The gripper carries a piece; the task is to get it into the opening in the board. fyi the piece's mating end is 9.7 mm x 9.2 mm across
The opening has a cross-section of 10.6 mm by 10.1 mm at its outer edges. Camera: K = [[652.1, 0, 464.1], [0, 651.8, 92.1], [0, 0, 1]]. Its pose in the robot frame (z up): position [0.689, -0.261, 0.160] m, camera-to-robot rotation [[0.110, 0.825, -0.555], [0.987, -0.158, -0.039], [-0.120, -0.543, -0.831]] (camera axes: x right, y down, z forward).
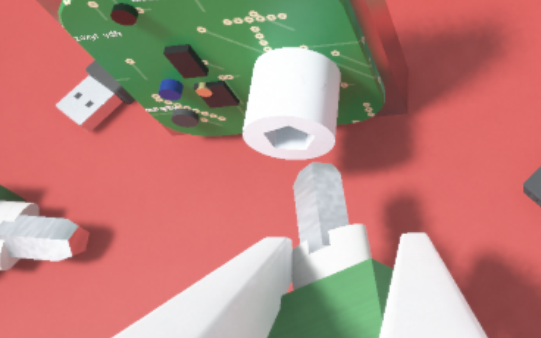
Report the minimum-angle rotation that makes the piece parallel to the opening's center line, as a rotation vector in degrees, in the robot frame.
[0, 0, -13]
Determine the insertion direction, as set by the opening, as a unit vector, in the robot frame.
[-1.00, 0.08, 0.00]
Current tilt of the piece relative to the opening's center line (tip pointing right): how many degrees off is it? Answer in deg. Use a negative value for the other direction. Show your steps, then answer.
Tip at [317, 170]
30 mm back along its center line: [337, 311]
If it were straight, that would be at [302, 318]
The difference has a component of 33.9 px right
At about 5.61 px/mm, that's 33.9 / 5.61 = 6.0 mm
Its rear end leans asin(6.0 / 30) = 12° that way, so its tip points left
Answer: -12
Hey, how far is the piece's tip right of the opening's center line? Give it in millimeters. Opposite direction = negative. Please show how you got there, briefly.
Tip at [317, 170], opening at [289, 138]
Gap along the axis ≈ 7.1 mm
Pushed straight in, it lands at [320, 140]
Its miss has a component of 30.6 px right
Scale that way ≈ 4.84 px/mm
Offset = 30.6 / 4.84 = 6.3 mm
Answer: 6.3
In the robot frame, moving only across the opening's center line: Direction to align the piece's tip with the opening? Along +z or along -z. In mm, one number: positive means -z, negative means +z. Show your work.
Move right ≈ -6.3 mm, along [0.07, 0.93, -0.37]
Move farther from the camera ≈ 0.6 mm, along [-0.03, -0.37, -0.93]
z: -6.3 × -0.37 + 0.6 × -0.93 = 1.8 mm
Answer: -1.8
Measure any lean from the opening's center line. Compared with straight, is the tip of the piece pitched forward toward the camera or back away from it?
The tip is pitched back away from the camera.
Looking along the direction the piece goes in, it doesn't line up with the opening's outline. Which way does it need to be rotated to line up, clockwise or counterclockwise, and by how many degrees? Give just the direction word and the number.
clockwise 15
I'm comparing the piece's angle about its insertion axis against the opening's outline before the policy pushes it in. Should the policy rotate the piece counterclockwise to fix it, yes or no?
No.
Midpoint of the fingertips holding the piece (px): [347, 255]
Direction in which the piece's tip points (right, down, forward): [-0.25, -0.79, 0.56]
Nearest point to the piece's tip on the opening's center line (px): [285, 168]
